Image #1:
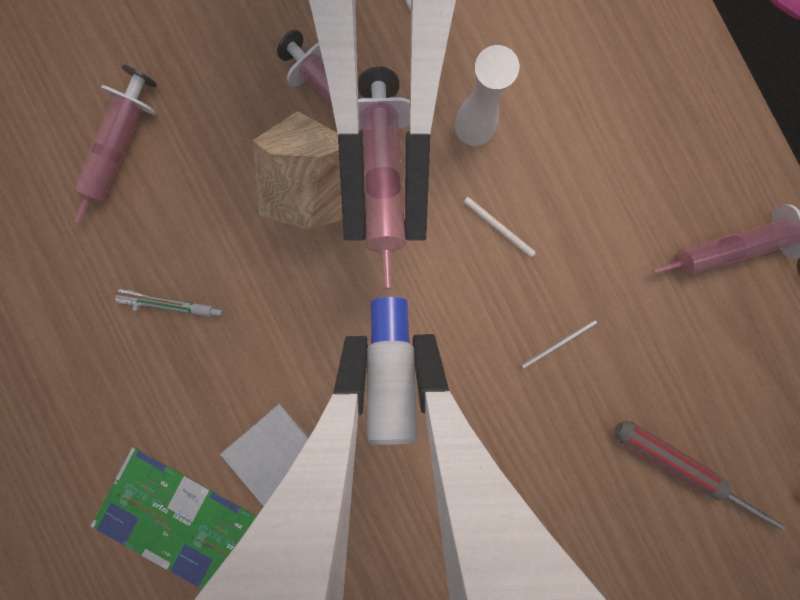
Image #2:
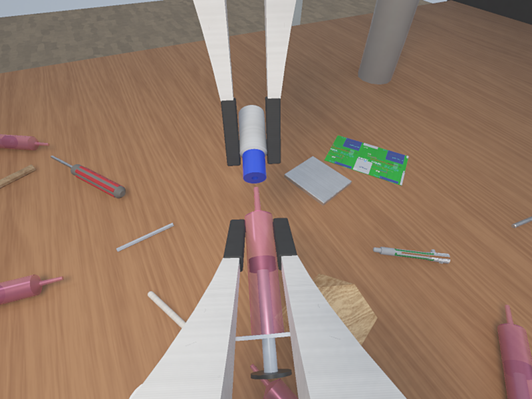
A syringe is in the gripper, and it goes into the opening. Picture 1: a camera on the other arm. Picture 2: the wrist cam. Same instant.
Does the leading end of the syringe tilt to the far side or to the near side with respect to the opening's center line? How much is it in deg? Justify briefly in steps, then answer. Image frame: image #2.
If it were straight, the syringe would be seen about 63° from end-on
It's seen about 63° from end-on
Its tail end leans 63 - 63 = 0°
So: 0°
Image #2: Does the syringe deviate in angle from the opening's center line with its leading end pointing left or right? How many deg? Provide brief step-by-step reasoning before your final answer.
Leading end at (256, 188)
50 mm back along its center line: (263, 276)
If it were straight, that would be at (261, 276)
The difference has a component of 2.3 px right
At about 2.0 px/mm, that's 2.3 / 2.0 = 1.2 mm
Its tail end leans asin(1.2 / 50) = 1° that way, so its leading end points left
So: left, 1°
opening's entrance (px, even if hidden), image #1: (389, 302)
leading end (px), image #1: (387, 288)
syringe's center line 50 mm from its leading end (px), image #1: (382, 170)
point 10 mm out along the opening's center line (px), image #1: (388, 276)
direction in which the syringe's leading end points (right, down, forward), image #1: [0.05, 0.96, -0.28]
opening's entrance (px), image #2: (254, 178)
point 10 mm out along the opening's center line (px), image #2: (255, 193)
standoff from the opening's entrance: 5.7 mm
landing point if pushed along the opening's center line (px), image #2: (255, 179)
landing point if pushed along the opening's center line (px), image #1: (388, 303)
